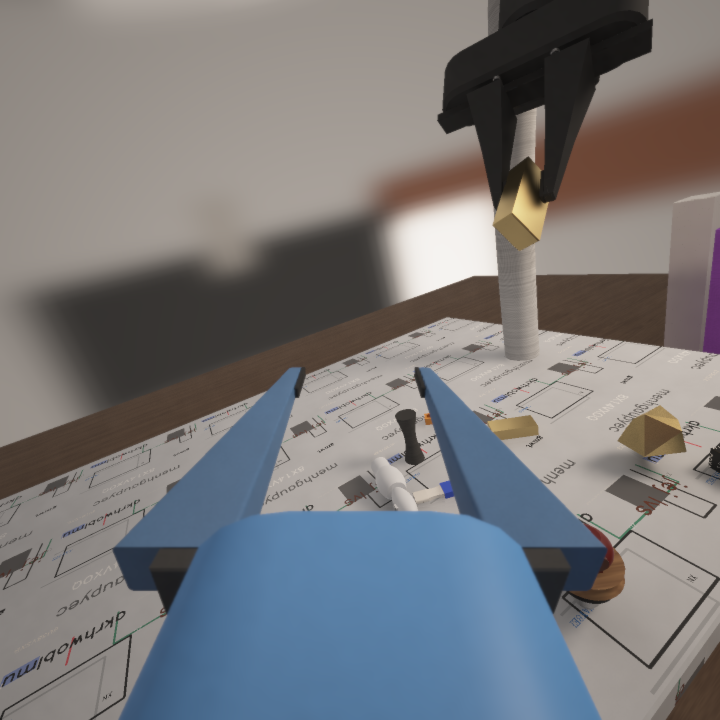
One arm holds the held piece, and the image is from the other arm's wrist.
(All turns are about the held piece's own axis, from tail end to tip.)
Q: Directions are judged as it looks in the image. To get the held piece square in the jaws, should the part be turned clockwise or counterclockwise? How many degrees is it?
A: Clockwise, 25 degrees

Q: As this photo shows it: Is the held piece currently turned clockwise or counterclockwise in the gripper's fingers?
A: Counterclockwise

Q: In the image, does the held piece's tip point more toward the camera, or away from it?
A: Toward
